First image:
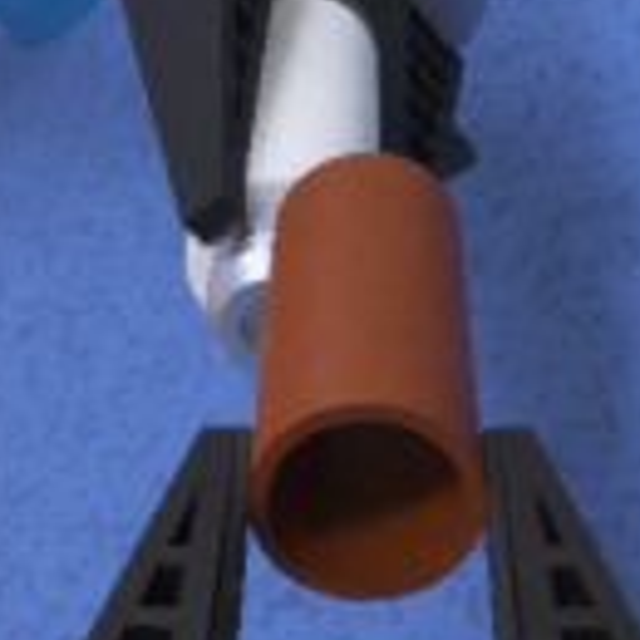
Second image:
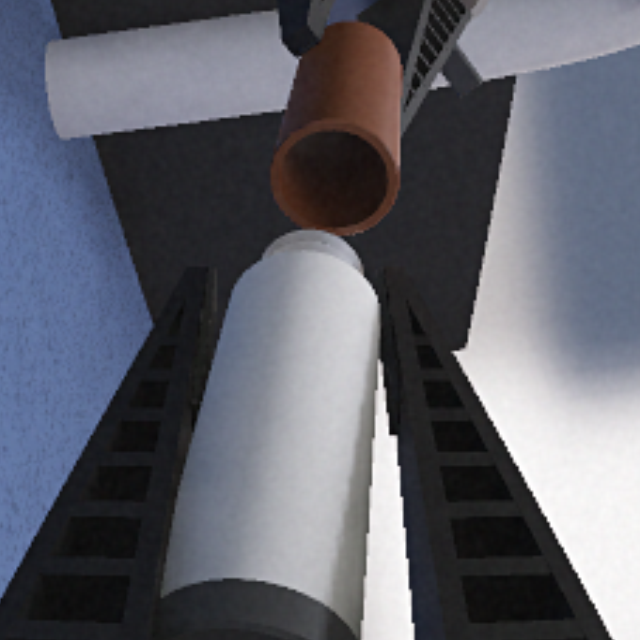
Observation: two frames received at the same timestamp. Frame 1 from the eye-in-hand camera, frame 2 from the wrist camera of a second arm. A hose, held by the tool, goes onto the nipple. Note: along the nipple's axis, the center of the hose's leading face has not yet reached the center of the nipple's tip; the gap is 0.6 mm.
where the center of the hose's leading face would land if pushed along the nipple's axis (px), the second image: (333, 181)
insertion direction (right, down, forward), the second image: [-0.09, 0.53, -0.84]
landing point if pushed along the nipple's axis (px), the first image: (367, 234)
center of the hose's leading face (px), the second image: (333, 180)
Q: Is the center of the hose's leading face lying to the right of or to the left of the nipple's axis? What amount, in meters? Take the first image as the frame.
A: right, 0.0100 m
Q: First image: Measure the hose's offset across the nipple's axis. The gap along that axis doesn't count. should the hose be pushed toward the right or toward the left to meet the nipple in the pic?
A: toward the left
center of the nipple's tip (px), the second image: (312, 264)
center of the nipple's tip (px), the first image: (276, 328)
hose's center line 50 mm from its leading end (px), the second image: (348, 76)
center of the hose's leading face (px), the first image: (367, 236)
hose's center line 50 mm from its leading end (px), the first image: (366, 479)
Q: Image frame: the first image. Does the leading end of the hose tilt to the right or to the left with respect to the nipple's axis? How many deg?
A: 0°
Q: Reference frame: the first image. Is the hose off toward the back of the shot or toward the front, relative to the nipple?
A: Toward the front
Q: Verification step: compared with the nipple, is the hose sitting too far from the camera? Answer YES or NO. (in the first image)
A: NO
